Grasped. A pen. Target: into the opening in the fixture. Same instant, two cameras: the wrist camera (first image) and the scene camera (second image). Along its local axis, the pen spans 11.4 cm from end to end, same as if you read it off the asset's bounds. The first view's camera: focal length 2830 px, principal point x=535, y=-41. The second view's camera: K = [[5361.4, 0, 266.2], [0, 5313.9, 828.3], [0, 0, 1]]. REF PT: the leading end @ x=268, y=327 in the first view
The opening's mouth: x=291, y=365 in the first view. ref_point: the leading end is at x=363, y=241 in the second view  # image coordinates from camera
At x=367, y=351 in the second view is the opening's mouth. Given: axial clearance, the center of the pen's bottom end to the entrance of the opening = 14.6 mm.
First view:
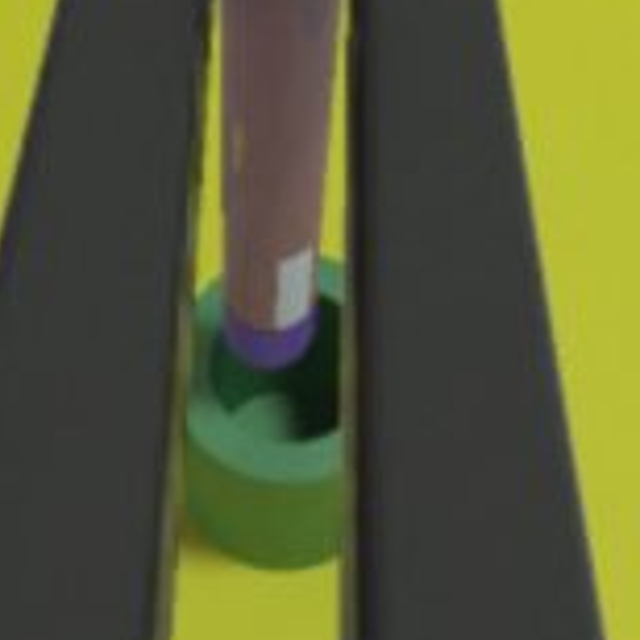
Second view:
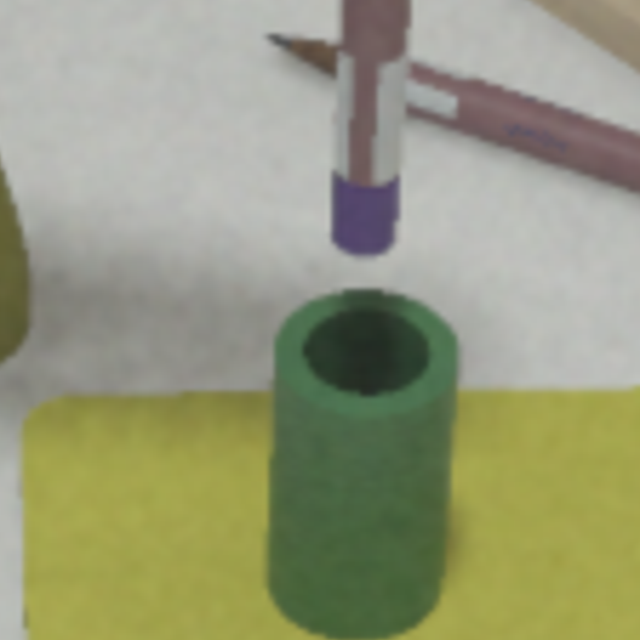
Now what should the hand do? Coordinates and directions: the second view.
It's lined up and straight, so push it straight in.
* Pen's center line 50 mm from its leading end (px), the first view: x=276, y=109
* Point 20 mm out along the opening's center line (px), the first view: x=295, y=296
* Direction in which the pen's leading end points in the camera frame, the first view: [-0.10, 0.41, 0.91]
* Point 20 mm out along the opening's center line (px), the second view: x=374, y=218
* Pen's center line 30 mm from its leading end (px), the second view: x=374, y=32
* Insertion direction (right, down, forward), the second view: [-0.03, 0.66, 0.75]
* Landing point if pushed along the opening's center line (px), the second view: x=358, y=338
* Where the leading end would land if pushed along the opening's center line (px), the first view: x=266, y=375
